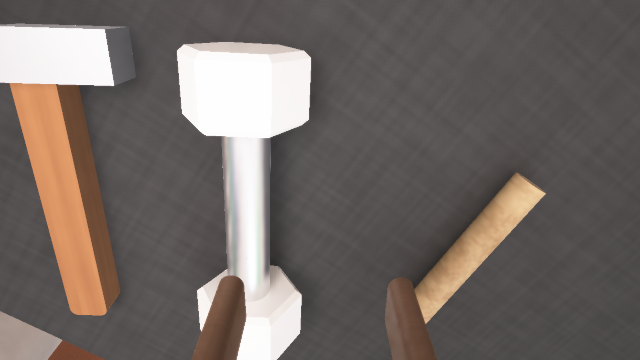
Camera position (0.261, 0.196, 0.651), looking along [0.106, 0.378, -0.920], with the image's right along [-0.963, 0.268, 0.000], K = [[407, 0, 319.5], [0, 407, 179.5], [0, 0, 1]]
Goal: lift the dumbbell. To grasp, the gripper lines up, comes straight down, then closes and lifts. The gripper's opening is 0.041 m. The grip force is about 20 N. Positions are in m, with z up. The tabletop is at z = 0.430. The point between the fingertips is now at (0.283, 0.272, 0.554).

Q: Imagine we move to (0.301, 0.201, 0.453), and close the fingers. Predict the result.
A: A finger hits the dumbbell on the way in.
